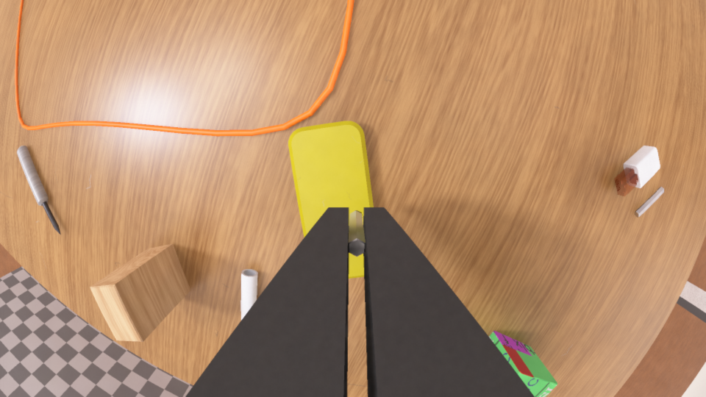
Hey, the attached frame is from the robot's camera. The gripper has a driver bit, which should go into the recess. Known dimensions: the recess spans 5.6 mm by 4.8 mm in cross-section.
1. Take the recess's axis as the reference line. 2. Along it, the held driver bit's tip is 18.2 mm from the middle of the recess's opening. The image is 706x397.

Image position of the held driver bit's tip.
[355, 216]

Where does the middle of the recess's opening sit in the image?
[356, 215]

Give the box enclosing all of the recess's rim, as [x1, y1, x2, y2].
[351, 210, 362, 221]

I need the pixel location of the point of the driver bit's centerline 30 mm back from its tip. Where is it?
[356, 240]

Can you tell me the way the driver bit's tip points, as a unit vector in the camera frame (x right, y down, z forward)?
[0.00, -0.16, 0.99]

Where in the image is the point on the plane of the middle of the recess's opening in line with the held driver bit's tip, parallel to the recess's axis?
[355, 205]

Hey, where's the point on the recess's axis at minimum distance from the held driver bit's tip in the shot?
[357, 228]

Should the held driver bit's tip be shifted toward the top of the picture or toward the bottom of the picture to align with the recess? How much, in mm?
down, 4.7 mm

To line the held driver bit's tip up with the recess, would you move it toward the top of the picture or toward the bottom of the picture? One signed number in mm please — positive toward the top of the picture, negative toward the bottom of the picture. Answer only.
-4.7

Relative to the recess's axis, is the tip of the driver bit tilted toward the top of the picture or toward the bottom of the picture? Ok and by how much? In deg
down, 3 degrees

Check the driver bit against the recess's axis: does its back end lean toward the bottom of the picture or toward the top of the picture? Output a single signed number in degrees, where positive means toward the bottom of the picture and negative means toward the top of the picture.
-3

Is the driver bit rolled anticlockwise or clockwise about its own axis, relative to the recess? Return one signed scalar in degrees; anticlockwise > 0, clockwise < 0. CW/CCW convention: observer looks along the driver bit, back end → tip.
-8

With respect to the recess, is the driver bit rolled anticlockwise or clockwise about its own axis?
clockwise

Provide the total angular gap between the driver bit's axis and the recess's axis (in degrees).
3 degrees
